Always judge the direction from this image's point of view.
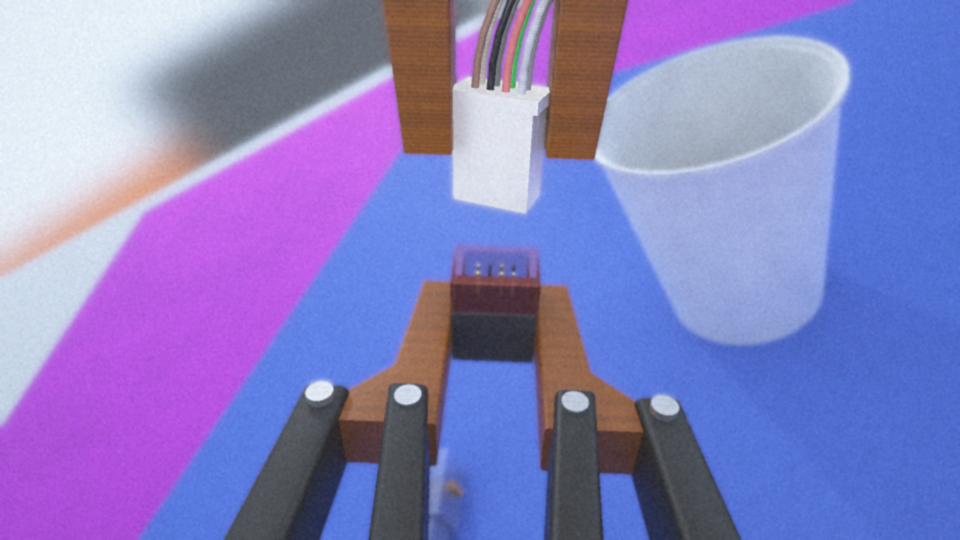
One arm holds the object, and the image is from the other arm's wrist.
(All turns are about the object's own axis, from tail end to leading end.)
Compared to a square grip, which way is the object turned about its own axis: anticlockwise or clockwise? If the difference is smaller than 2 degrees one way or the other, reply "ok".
clockwise
